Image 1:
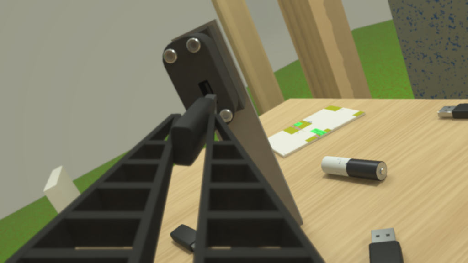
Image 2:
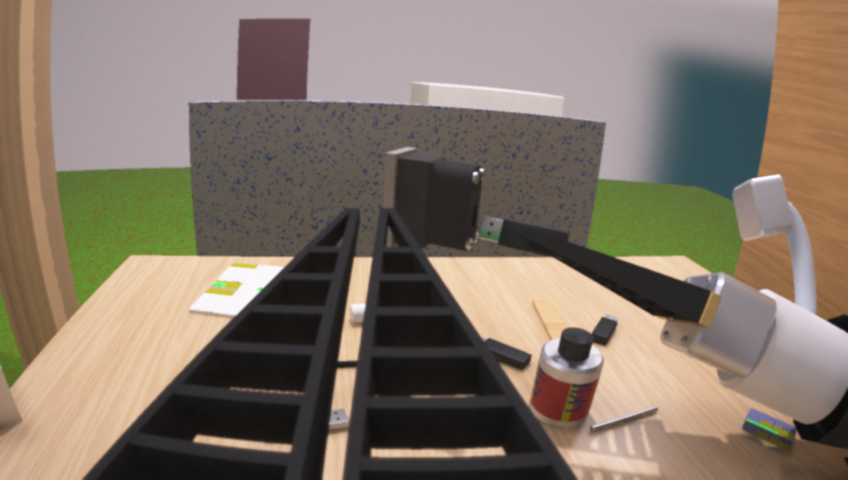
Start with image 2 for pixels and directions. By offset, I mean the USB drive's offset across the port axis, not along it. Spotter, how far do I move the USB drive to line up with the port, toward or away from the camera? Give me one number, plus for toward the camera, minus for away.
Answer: +2 mm

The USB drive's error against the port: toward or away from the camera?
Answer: Away

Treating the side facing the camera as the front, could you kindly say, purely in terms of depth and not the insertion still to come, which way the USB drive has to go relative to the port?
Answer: Toward the front

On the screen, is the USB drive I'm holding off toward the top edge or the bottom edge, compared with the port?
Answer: bottom

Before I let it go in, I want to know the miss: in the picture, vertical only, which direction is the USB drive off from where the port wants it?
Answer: Down

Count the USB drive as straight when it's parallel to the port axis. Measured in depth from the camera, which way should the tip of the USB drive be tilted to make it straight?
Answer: Toward the camera

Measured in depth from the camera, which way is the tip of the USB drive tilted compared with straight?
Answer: Away from the camera

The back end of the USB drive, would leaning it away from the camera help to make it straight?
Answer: Yes
